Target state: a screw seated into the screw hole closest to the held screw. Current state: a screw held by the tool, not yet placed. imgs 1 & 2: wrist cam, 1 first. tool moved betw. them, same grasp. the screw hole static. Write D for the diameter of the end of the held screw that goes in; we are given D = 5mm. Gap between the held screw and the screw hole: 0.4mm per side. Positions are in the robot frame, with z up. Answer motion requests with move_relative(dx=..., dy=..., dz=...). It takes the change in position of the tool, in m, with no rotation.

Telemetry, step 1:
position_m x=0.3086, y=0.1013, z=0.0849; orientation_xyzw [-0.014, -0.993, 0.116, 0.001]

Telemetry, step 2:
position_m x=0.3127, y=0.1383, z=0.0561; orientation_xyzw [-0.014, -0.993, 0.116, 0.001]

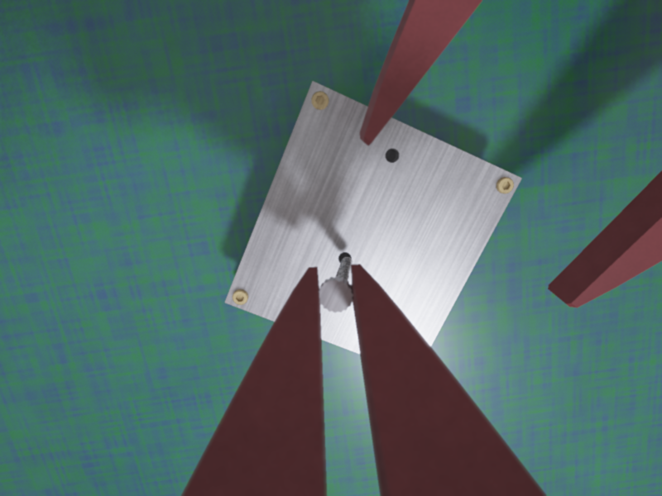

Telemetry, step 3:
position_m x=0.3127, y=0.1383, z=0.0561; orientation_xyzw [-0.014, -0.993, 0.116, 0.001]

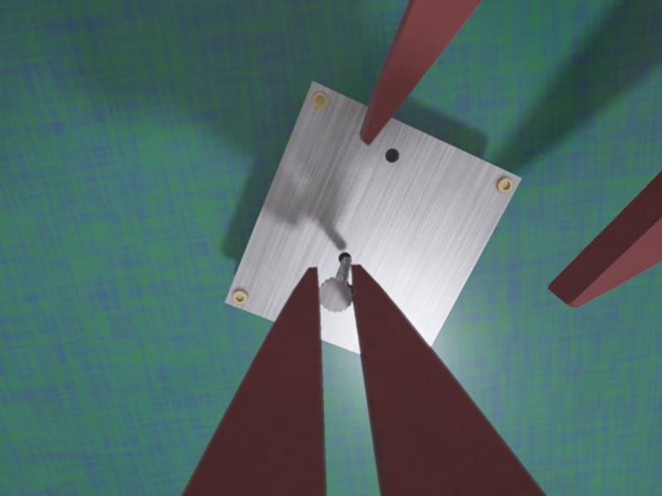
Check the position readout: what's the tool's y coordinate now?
0.1383 m
